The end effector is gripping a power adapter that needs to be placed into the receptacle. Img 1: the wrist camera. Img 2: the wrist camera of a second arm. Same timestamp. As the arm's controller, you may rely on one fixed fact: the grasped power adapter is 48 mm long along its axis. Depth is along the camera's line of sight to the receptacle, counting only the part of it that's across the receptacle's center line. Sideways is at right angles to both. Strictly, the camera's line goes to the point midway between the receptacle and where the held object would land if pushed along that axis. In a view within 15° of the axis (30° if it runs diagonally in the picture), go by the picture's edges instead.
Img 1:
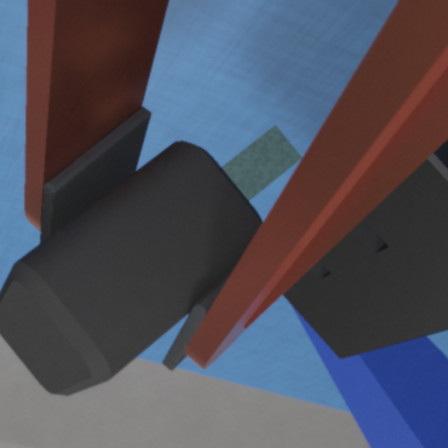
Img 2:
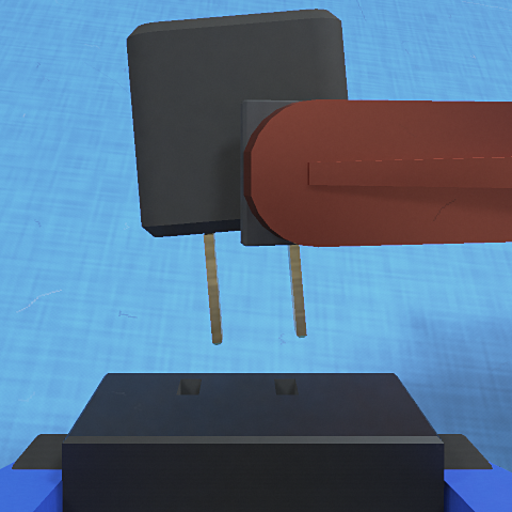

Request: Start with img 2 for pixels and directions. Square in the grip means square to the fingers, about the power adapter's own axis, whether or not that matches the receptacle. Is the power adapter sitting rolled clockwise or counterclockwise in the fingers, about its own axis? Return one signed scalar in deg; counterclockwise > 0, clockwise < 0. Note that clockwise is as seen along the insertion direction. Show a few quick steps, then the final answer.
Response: Across its tip, its midline runs from [213, 342] to [305, 334]
Square in the fingers, that would run from [214, 344] to [302, 332]
So it's rolled about 17° clockwise
Final answer: -17

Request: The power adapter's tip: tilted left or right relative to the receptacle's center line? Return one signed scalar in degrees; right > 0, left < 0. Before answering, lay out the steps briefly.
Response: Tip at [259, 338]
30 mm back along its center line: [243, 142]
If it were straight, that would be at [259, 141]
The difference has a component of 16.5 px left
At about 6.55 px/mm, that's 16.5 / 6.55 = 2.5 mm
Its tail end leans asin(2.5 / 30) = 5° that way, so its tip points right
Final answer: 5

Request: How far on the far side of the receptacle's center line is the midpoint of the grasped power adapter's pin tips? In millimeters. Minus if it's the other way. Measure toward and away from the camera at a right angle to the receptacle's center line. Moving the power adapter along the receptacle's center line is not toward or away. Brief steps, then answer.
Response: Img 2: tip at [259, 338], receptacle at [237, 386]
Img 1: tip at [264, 161], receptacle at [336, 246]
Let g be the gap along the axis, d the offset away from img 2's camera, and s the offset to the right in img 2
s ≈ 3.1 mm
In img 2 it looks 7.1 mm out along the axis: 0.96 g + 0.26 d = 7.1
In img 1 it looks -17.1 mm across the axis (right is positive): -0.97 d + 0.25 s = -17.1
Solving: g = 2.4 mm, d = 18.4 mm
Final answer: 18.4

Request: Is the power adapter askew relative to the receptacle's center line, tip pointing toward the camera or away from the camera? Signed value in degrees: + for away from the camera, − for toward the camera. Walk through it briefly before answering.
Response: If it were straight, the power adapter would be seen about 78° from end-on
It's seen about 81° from end-on
Its tail end leans 81 - 78 = 3° away from the camera, so its tip points toward the camera
Final answer: -3
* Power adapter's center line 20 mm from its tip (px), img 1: [174, 233]
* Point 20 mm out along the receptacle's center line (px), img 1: [263, 322]
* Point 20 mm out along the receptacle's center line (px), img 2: [237, 234]
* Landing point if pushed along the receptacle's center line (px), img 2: [259, 353]
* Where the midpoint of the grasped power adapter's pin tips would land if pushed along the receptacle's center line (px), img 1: [273, 153]
